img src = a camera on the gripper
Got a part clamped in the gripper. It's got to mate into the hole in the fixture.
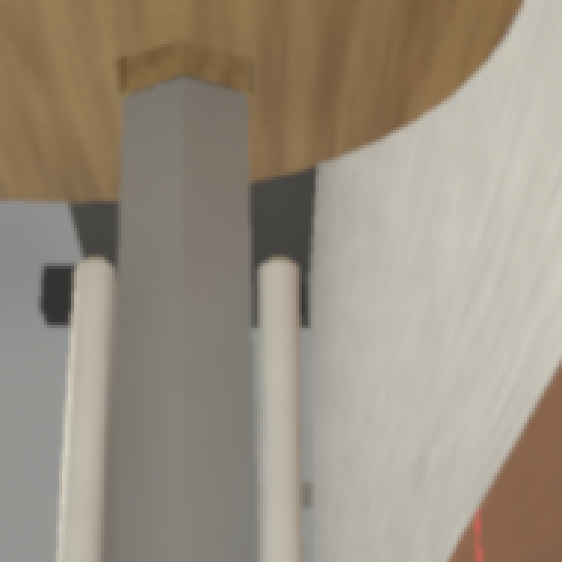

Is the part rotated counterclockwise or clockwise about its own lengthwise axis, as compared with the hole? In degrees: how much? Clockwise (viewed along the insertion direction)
0°

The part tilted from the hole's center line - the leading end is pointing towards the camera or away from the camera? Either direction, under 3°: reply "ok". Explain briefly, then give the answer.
If it were straight, the part would be seen about 64° from end-on
It's seen about 58° from end-on
Its tail end leans 64 - 58 = 6° towards the camera, so its leading end points away from the camera
So: Away

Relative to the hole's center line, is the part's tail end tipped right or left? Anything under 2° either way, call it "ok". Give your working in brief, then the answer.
Leading end at x=187, y=105
30 mm back along its center line: x=187, y=423
If it were straight, that would be at x=180, y=433
The difference has a component of 6.7 px right
At about 12.22 px/mm, that's 6.7 / 12.22 = 0.5 mm
Its tail end leans asin(0.5 / 30) = 1° that way, so its leading end points left
So: ok

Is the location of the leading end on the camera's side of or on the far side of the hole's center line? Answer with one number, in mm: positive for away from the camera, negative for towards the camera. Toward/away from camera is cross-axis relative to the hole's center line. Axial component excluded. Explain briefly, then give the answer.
Leading end at x=187, y=105, hole at x=185, y=78
Gap along the axis ≈ 0.7 mm
Pushed straight in, it lands at x=187, y=98
Its miss has a component of 20.1 px away from the camera
Scale that way ≈ 4.95 px/mm
Offset = 20.1 / 4.95 = 4.1 mm
So: 4.1

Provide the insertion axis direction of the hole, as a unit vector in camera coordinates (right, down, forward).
[0.00, -0.94, 0.35]

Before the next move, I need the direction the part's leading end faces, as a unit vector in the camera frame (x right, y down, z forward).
[-0.03, -0.89, 0.46]

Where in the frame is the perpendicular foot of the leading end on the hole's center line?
x=185, y=85
